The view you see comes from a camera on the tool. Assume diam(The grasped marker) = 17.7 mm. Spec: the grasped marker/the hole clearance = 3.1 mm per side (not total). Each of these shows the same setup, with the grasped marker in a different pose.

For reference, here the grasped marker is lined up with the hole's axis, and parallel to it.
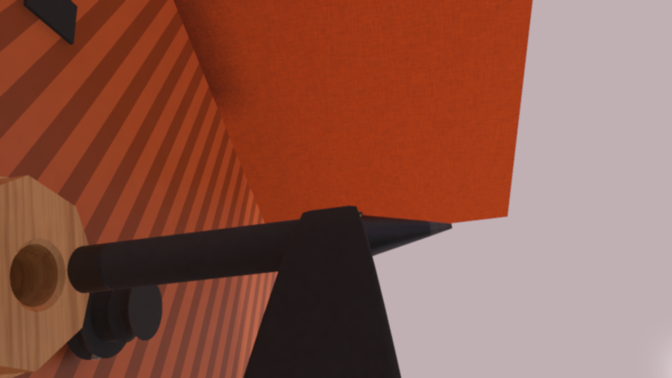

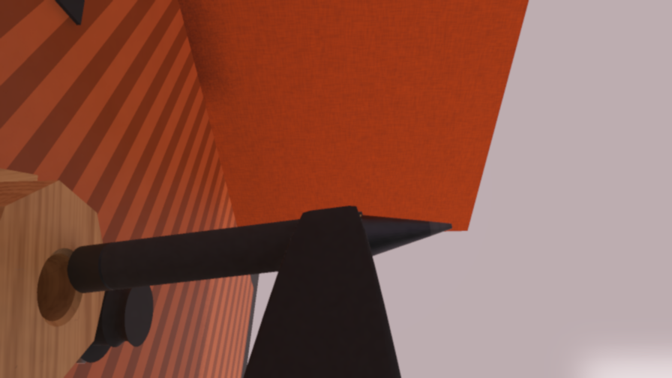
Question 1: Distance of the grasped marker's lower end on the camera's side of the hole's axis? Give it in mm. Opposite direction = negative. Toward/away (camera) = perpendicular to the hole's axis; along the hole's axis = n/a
-7.1
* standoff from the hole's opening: 2.6 mm

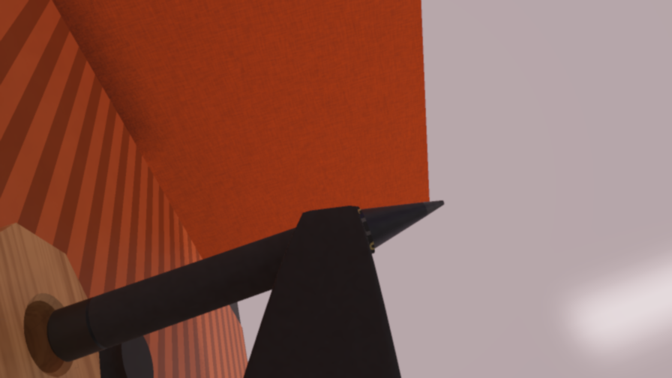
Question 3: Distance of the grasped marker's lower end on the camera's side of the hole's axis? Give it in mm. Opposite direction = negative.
-1.7
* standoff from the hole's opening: 1.8 mm

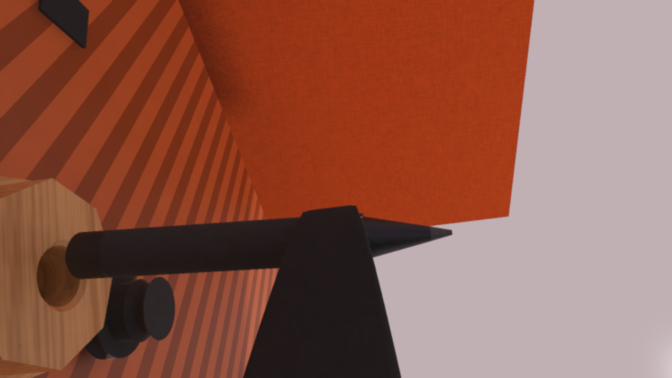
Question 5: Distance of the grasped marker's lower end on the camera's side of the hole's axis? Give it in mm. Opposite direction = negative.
5.4
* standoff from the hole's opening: 11.2 mm

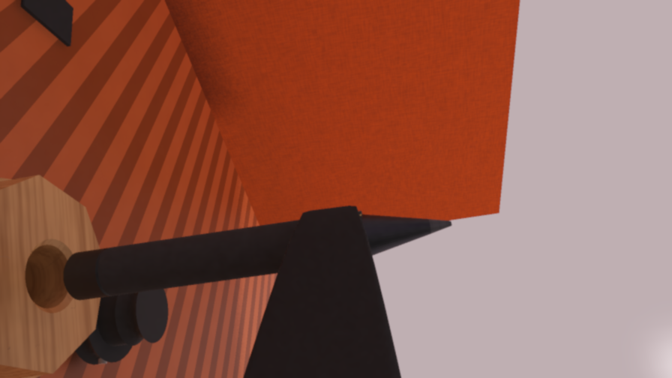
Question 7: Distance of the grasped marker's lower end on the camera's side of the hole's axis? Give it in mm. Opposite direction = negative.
1.3
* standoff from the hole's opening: 10.5 mm

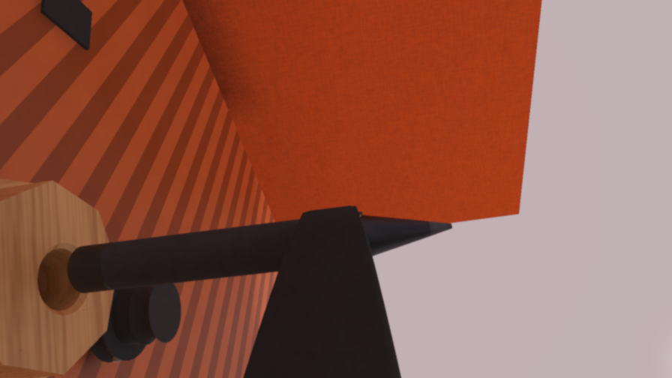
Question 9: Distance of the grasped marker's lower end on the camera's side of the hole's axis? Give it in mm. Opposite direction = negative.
2.9
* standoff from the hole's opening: 9.3 mm

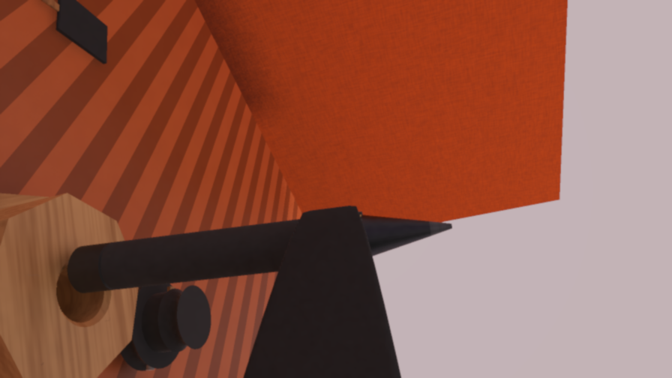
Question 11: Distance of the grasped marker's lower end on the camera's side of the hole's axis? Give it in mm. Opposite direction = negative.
3.9
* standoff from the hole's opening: 3.1 mm

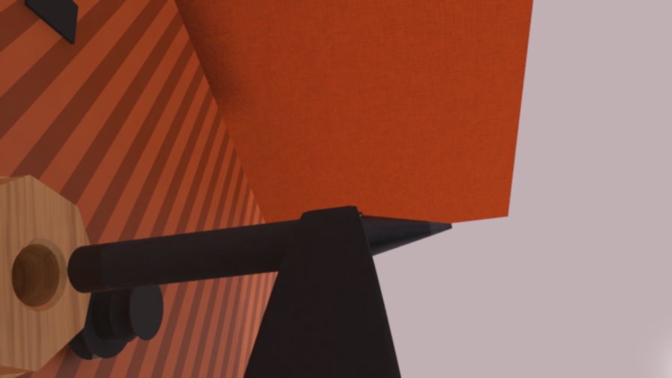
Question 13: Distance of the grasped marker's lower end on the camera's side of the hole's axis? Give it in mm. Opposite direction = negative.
-0.2
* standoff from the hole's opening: 16.6 mm
